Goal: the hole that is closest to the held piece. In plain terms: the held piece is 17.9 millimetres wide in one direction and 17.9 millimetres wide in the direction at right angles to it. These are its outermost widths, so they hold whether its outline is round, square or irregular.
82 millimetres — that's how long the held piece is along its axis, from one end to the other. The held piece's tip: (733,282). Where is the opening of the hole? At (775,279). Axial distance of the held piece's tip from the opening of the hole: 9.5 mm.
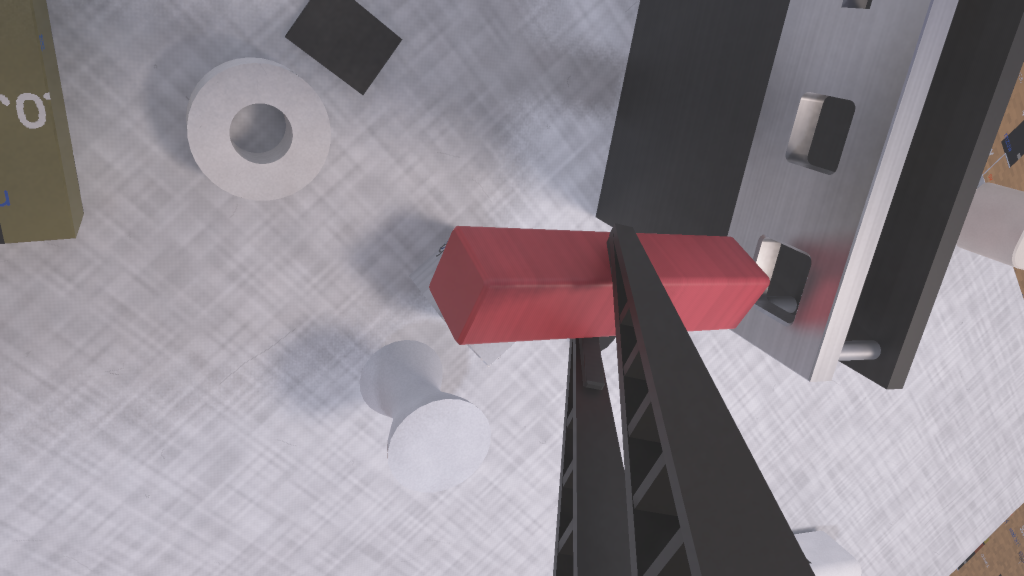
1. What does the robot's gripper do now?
Swing the held piece's rear end 9° farther from the camera, pivoting on its tip. Turn it 22° counterclockwise, as seen from its rear end. Shift the held piece 1.1 mm up in the image and 4.8 mm closer to the camera. Then slide it straight in.
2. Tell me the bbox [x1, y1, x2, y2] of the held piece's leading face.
[700, 238, 770, 326]
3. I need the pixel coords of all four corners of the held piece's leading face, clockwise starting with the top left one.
(732,238), (770,281), (735,326), (700,284)
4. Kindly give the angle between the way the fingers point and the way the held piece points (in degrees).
65°
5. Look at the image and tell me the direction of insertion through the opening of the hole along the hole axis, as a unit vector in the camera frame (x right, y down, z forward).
[0.91, 0.01, 0.42]
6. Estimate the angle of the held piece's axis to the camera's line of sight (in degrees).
40°
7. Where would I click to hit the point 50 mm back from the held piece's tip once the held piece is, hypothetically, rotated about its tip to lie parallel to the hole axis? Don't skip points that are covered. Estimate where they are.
(563,279)
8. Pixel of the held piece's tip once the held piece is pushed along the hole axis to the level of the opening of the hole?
(762,283)
